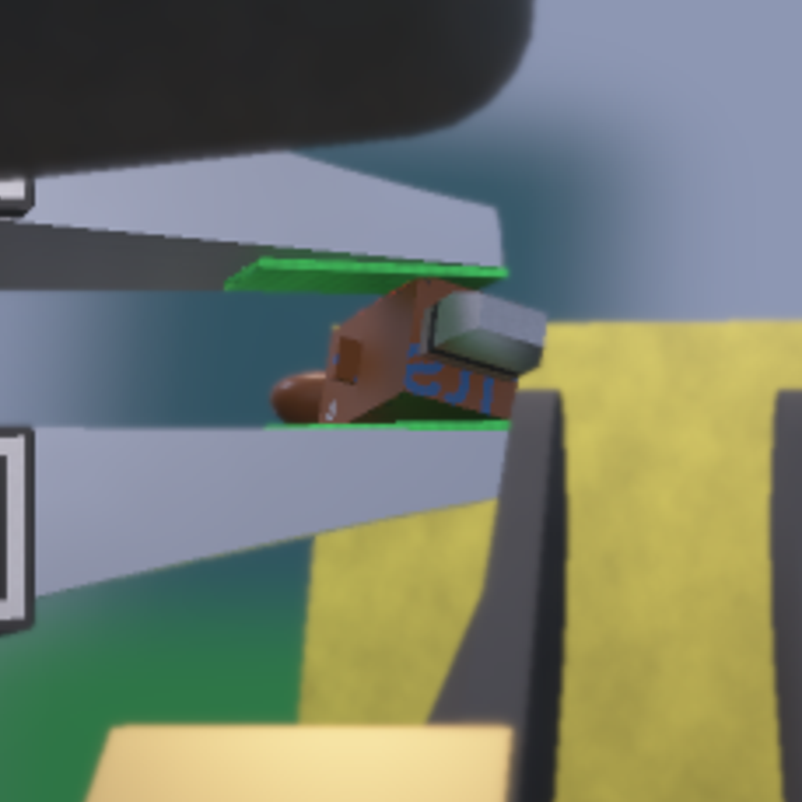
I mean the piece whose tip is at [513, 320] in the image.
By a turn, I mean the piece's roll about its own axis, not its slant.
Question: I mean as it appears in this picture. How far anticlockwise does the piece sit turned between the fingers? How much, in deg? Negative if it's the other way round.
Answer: -15
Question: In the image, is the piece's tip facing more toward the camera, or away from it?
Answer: toward
